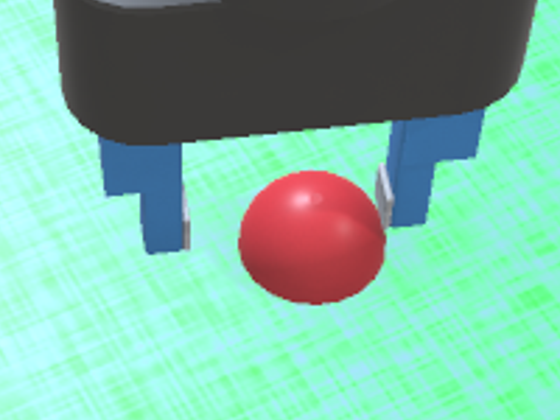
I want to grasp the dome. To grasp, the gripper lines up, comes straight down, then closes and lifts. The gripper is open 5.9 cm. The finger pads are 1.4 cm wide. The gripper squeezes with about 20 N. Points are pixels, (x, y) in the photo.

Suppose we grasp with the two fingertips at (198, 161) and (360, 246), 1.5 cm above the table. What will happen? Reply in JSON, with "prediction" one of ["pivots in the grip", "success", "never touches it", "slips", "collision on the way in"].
{"prediction": "slips"}
